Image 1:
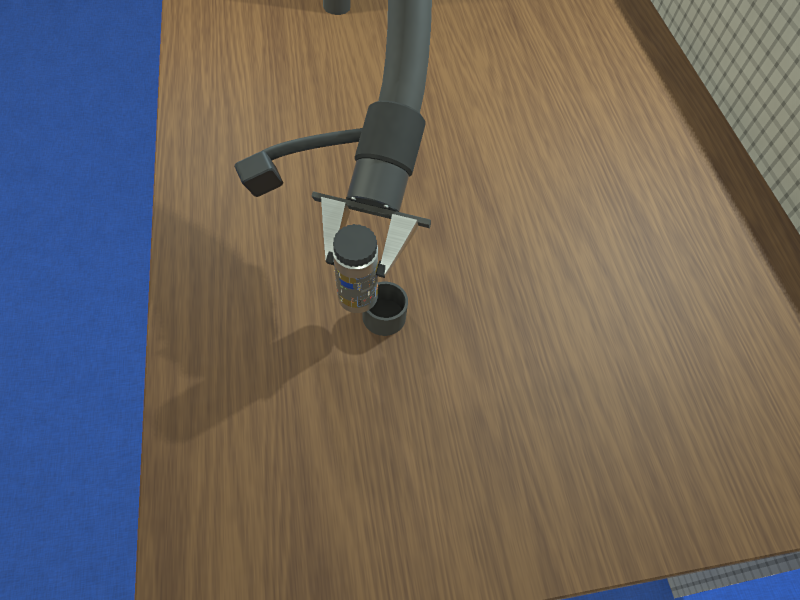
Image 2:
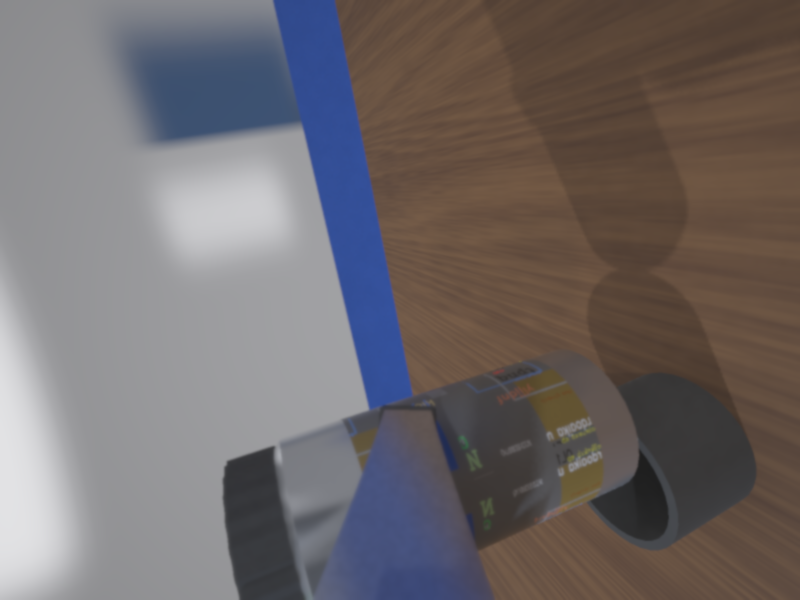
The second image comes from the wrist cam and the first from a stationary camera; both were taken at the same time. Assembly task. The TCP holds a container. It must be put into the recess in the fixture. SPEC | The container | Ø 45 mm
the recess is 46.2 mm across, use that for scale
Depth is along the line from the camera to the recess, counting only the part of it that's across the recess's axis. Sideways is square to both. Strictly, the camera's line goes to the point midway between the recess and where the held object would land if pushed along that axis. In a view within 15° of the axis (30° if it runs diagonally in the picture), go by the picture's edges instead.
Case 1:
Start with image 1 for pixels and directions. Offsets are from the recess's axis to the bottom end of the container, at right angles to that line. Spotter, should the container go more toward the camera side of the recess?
No

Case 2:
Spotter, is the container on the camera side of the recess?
Yes

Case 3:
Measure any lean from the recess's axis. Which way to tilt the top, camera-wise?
Away from the camera.

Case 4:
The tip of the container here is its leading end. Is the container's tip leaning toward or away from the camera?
It's leaning away from the camera.

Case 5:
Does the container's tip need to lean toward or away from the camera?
It needs to lean toward the camera.

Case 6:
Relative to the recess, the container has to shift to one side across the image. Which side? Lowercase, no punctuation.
right
